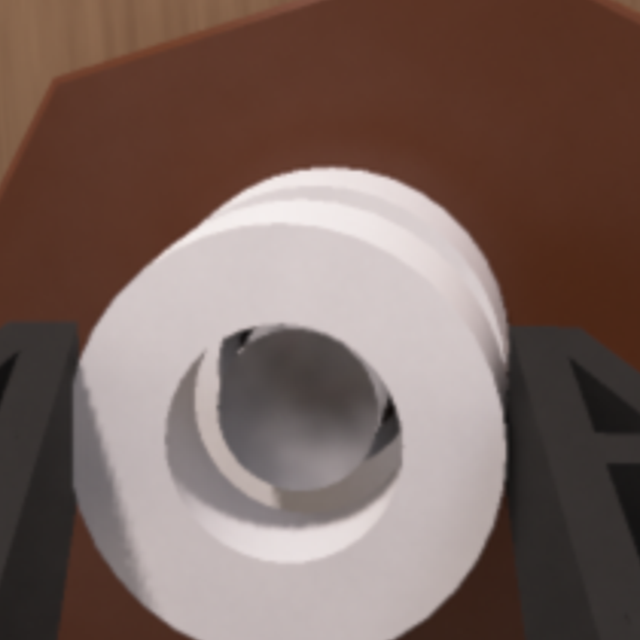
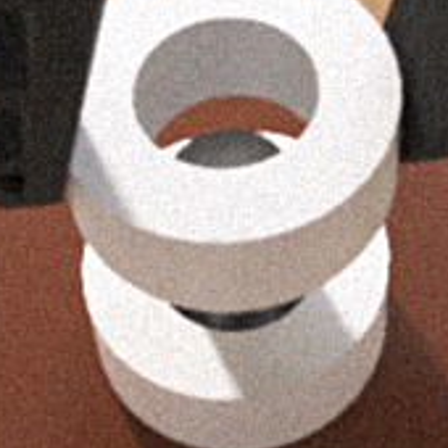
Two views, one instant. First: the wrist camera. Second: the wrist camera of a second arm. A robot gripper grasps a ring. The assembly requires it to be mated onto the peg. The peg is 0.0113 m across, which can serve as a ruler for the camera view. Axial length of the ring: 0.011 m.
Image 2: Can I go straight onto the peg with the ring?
Yes. It's lined up and straight, so push it straight on.
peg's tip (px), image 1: [297, 409]
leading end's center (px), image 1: [304, 402]
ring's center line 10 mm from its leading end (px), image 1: [285, 438]
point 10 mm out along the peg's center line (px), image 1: [278, 445]
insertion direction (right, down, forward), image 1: [0.15, -0.02, 0.99]
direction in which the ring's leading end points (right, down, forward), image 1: [0.15, -0.02, 0.99]
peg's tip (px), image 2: [229, 182]
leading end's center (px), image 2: [233, 166]
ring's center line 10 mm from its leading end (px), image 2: [227, 98]
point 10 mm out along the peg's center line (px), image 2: [222, 114]
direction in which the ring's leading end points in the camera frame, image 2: [-0.01, 0.65, 0.76]
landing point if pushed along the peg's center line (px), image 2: [234, 173]
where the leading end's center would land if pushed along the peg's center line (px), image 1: [305, 399]
